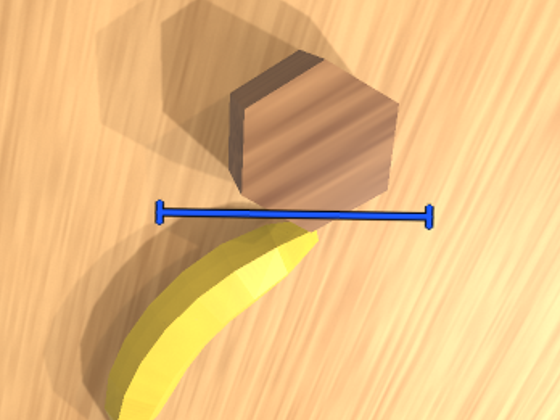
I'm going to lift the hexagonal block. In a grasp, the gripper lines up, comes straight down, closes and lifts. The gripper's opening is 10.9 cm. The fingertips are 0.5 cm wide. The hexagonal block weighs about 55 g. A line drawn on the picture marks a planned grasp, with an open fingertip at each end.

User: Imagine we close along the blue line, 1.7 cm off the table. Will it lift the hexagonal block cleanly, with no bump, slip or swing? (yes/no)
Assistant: no
